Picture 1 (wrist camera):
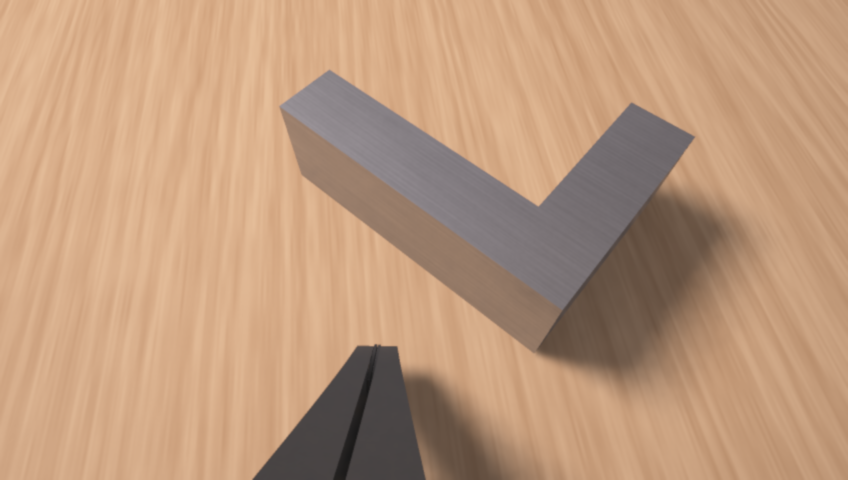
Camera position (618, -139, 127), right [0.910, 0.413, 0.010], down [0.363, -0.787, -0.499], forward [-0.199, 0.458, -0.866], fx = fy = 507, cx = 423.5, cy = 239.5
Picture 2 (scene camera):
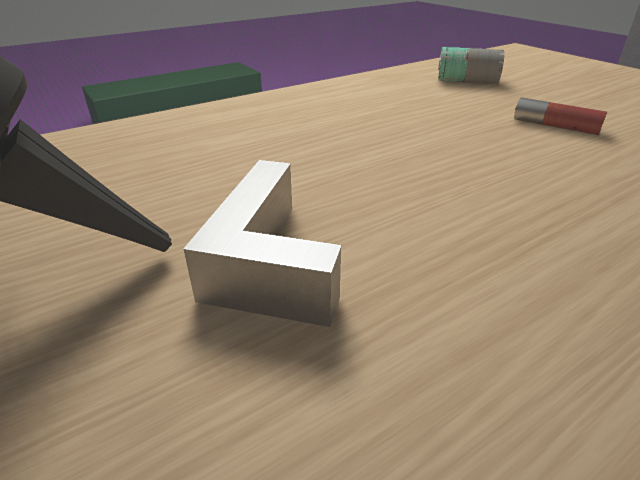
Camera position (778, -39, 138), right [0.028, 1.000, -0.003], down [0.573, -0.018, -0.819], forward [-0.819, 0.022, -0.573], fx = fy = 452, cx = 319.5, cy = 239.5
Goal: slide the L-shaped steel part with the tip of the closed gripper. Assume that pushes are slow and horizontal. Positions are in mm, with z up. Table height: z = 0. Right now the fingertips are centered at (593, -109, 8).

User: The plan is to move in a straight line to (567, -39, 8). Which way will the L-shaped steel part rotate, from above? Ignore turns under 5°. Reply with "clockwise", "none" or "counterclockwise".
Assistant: clockwise

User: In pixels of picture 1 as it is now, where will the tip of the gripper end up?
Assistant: (404, 120)

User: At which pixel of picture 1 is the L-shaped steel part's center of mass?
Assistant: (486, 205)
